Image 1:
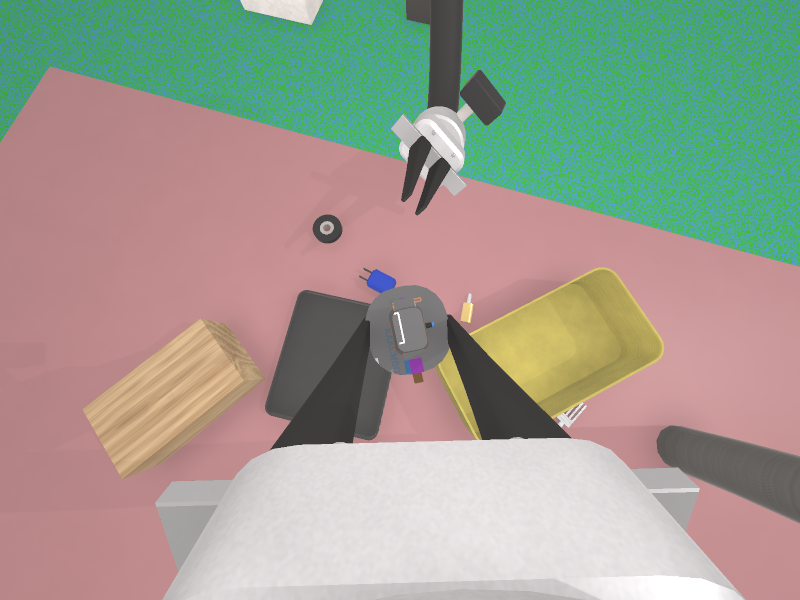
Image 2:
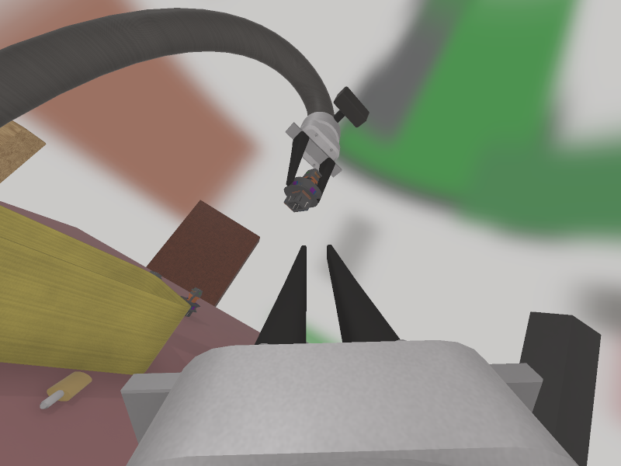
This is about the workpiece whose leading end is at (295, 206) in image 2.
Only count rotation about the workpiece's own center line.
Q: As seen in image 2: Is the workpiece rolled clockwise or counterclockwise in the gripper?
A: Clockwise
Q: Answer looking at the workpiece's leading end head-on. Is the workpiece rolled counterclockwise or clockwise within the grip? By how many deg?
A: 10.3 degrees clockwise
